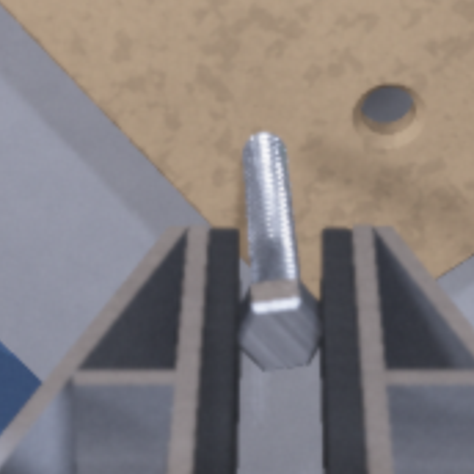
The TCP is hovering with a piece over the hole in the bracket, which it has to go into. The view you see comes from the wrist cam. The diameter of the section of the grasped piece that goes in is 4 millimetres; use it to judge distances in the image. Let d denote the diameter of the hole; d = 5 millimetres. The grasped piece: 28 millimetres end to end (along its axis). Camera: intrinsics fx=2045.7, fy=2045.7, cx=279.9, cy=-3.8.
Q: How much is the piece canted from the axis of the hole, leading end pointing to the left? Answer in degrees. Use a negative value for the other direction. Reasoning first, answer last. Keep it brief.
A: Leading end at (264, 150)
20 mm back along its center line: (276, 280)
If it were straight, that would be at (274, 279)
The difference has a component of 1.7 px to the right
At about 12.59 px/mm, that's 1.7 / 12.59 = 0.1 mm
Its rear end leans asin(0.1 / 20) = 0° that way
Final answer: 0
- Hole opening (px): (389, 116)
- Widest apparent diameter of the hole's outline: 55 px
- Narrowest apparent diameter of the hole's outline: 47 px
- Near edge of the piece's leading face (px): (261, 132)
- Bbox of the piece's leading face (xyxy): [242, 131, 286, 169]
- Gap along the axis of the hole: 3.2 mm
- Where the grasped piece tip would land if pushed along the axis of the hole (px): (263, 132)
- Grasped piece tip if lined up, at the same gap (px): (392, 134)
